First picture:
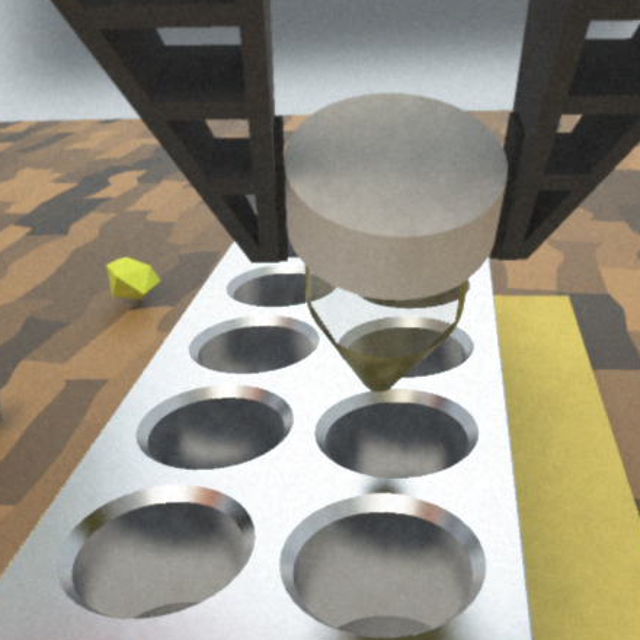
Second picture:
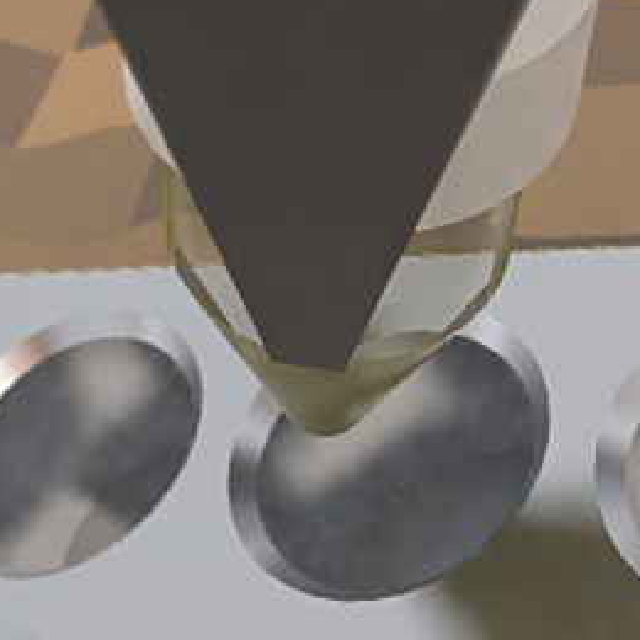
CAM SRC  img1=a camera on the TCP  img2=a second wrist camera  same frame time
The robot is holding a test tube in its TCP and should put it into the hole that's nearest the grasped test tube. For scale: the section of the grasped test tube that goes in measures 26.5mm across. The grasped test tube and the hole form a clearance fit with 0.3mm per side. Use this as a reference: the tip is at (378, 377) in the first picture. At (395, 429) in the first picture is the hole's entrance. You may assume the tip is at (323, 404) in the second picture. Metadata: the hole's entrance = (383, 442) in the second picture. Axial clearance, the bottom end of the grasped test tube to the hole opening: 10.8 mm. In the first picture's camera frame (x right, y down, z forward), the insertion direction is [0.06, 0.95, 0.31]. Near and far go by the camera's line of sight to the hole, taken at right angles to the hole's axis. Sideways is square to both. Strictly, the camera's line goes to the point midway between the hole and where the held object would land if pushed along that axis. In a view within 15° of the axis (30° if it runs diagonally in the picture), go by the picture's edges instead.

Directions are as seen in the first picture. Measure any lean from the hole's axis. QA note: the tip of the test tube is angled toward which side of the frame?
Left
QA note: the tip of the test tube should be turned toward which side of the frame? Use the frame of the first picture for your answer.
Right
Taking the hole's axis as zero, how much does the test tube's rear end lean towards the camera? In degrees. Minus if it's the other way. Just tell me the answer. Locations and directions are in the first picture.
26
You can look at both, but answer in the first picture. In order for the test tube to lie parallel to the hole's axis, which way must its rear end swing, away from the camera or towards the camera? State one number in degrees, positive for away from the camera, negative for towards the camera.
26
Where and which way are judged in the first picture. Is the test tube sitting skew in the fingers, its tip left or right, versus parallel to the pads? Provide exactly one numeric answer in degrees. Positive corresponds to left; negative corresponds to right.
0
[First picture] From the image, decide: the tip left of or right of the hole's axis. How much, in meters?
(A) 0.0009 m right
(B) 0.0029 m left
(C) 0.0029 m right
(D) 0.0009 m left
B
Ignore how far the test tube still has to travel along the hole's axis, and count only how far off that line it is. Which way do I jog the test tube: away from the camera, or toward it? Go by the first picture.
toward
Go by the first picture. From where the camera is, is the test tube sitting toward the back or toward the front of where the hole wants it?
back
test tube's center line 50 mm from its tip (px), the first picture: (393, 175)
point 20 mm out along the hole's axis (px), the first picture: (392, 333)
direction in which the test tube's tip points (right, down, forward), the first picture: [0.01, 0.72, 0.69]
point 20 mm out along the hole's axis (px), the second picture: (292, 313)
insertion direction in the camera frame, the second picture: [0.45, 0.66, 0.60]
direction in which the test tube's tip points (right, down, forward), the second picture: [0.01, 0.72, 0.69]
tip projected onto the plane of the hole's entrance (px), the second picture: (371, 471)
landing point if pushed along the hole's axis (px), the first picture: (380, 427)
